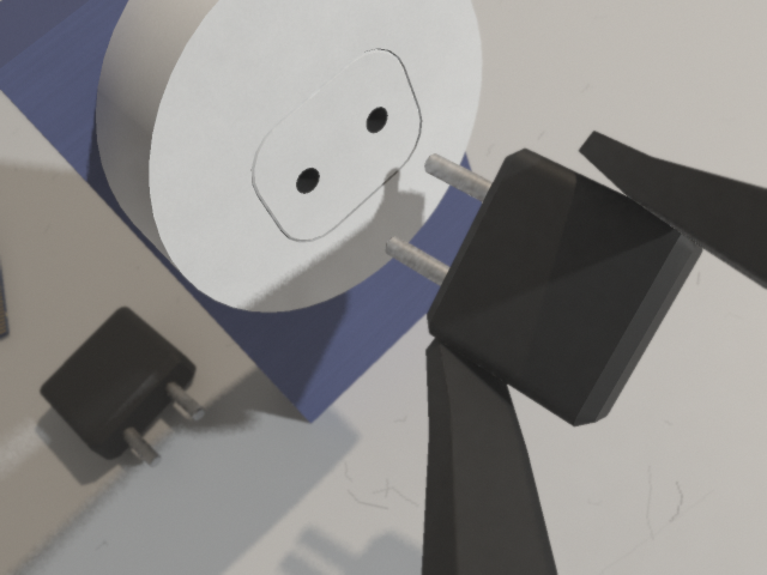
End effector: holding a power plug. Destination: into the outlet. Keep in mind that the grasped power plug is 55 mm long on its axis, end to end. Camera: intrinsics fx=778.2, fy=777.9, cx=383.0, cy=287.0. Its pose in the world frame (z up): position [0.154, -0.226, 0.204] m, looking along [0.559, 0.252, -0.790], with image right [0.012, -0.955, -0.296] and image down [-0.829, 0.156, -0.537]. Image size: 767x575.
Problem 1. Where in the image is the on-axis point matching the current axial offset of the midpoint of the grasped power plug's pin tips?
(372, 170)
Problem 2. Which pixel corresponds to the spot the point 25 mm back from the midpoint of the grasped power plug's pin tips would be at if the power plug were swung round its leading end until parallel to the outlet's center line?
(495, 262)
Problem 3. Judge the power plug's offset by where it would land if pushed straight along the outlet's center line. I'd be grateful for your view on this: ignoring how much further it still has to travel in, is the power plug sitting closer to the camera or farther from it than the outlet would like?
farther
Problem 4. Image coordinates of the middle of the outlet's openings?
(342, 150)
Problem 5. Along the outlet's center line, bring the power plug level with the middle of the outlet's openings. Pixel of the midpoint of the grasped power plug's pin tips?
(380, 183)
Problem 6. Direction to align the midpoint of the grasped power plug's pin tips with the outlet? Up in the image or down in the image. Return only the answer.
Up
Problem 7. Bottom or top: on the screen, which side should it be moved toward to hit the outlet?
top
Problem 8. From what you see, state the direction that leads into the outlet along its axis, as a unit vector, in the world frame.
[0.74, 0.67, 0.00]
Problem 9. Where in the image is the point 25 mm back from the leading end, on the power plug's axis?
(509, 258)
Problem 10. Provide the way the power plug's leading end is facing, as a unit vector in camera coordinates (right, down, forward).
[-0.76, -0.48, 0.44]
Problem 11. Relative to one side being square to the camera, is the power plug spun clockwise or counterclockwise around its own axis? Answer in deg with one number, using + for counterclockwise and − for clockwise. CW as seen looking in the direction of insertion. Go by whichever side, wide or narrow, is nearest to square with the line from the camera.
+7
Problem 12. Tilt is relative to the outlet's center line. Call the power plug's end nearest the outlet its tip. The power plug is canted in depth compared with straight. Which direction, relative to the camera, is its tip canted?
Toward the camera
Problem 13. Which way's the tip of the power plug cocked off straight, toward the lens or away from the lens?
Toward
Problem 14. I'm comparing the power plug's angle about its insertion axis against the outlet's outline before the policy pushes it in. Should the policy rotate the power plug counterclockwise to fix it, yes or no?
No.
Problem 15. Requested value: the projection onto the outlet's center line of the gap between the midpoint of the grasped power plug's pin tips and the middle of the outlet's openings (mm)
10 mm
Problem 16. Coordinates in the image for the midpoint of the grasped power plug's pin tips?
(409, 203)
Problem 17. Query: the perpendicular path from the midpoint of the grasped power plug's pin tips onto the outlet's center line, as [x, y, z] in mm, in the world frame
[-2.9, 3.2, 14.9]
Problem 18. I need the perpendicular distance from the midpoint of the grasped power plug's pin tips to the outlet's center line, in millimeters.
15 mm
